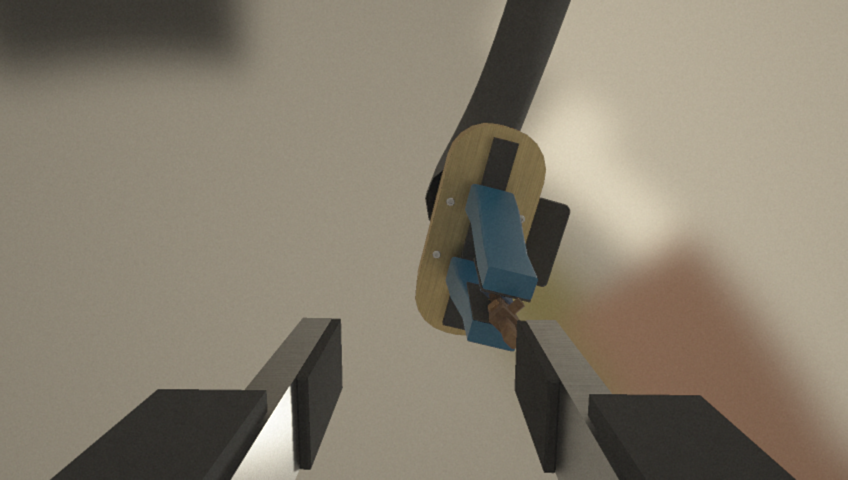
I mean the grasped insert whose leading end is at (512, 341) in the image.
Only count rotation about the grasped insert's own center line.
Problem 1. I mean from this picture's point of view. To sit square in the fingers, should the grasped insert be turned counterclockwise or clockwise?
Counterclockwise

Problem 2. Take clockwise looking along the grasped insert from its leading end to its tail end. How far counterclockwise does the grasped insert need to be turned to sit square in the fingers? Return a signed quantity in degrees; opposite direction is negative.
32
